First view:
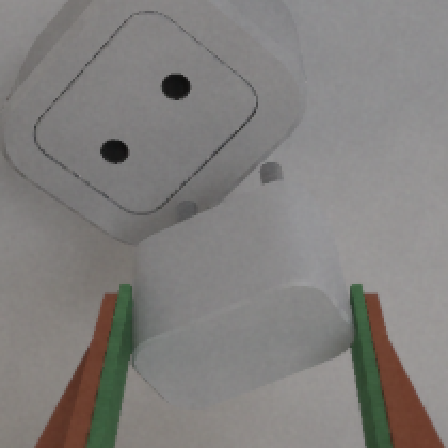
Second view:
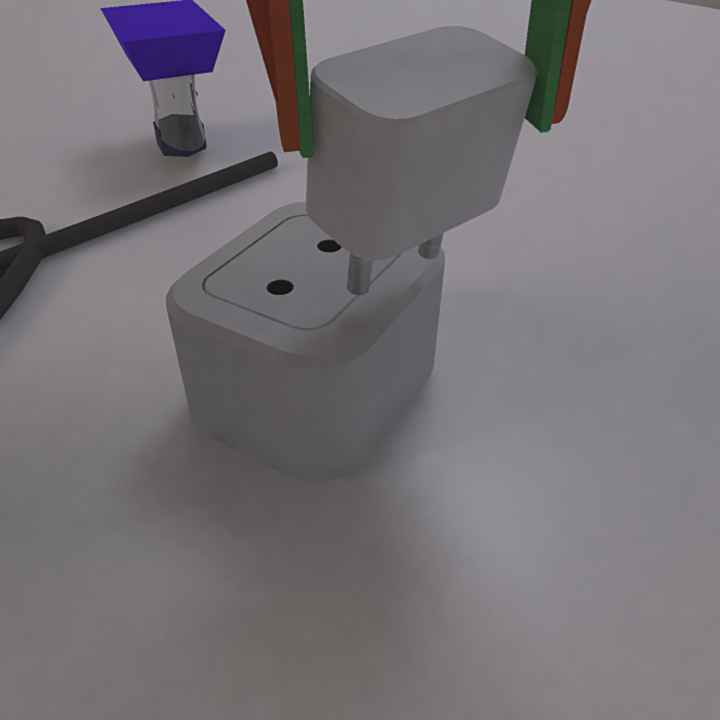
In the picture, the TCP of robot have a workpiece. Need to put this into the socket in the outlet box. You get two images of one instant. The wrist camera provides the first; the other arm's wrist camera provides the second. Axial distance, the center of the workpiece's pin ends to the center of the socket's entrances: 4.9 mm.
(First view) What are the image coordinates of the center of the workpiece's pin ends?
(228,188)
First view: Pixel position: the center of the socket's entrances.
(144,119)
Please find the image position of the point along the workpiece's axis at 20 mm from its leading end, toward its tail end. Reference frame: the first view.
(234,258)
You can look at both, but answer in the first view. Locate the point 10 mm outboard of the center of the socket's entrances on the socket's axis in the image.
(141,144)
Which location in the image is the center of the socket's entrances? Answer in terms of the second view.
(305,265)
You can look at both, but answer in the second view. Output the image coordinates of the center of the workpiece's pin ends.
(394,271)
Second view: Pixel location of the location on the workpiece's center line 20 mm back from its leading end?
(408,186)
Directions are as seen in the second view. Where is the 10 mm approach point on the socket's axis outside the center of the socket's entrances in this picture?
(303,224)
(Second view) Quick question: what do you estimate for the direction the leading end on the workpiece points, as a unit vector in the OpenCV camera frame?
[-0.09, 0.66, 0.75]
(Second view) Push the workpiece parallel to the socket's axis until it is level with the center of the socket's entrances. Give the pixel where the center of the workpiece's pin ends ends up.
(393,291)
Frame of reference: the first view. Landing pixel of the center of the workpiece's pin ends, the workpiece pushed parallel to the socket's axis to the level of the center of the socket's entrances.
(227,175)
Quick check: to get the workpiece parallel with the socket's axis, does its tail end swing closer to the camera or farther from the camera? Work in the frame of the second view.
farther
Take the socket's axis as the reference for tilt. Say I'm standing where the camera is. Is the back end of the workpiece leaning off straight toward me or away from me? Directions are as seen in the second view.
Toward
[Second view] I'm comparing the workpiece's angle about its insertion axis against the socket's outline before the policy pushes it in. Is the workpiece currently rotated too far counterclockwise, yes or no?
No.
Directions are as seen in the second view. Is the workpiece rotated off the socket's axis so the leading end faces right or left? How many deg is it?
5 degrees left
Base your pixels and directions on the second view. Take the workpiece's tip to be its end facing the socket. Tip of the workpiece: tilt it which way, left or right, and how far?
5° to the right
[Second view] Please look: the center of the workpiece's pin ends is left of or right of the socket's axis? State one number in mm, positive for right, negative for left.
18
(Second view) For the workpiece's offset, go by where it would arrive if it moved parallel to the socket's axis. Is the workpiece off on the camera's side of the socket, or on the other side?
the camera's side
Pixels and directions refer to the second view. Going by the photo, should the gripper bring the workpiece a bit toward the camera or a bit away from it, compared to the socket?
A bit away from the camera, 10 mm.
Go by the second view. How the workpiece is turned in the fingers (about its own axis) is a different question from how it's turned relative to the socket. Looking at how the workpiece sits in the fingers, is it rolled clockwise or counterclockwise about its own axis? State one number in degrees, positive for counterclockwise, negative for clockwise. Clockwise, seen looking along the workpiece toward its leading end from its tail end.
28
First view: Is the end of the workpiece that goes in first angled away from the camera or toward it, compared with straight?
toward
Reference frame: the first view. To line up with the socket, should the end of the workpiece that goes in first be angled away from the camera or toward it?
away
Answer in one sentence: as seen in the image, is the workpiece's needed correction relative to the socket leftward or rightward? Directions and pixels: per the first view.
Its needed correction is leftward.
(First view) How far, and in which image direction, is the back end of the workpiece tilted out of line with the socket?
4° to the right
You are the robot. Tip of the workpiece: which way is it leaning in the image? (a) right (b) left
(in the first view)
b
